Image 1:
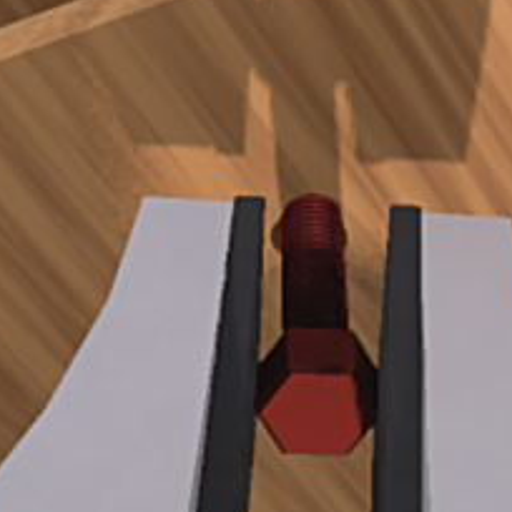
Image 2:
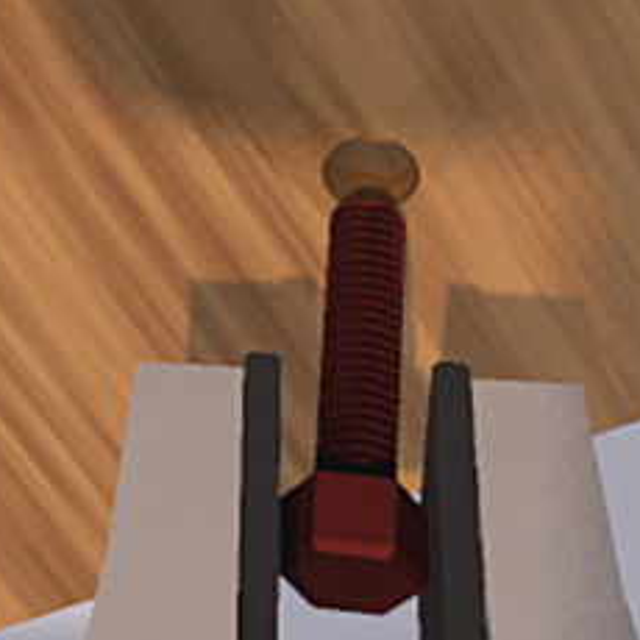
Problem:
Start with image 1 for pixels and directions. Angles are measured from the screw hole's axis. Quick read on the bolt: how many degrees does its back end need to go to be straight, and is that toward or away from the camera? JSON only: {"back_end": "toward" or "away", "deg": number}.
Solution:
{"back_end": "away", "deg": 14}

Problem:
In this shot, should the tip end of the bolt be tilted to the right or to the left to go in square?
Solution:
It should be tilted to the right.

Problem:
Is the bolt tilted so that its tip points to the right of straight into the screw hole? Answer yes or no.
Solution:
no

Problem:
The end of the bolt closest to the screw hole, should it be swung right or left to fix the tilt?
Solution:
It should be swung right.

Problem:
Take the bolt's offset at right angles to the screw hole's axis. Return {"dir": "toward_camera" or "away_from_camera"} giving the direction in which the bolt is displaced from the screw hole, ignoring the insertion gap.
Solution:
{"dir": "toward_camera"}
